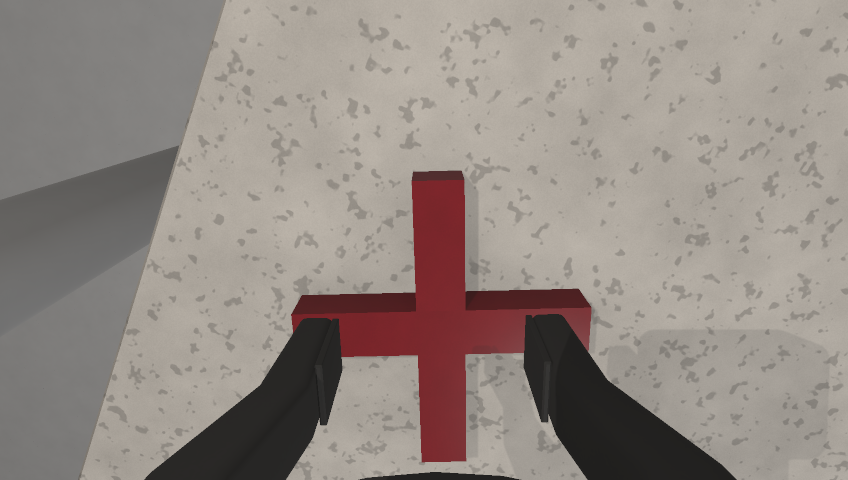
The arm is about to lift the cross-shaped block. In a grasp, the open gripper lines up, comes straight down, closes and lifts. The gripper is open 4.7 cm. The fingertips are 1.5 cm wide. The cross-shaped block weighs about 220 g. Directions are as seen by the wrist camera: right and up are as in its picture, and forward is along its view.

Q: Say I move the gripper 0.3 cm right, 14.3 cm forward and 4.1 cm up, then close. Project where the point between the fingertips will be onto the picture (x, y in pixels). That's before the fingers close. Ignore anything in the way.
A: (434, 210)

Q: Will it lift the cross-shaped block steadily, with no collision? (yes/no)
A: no
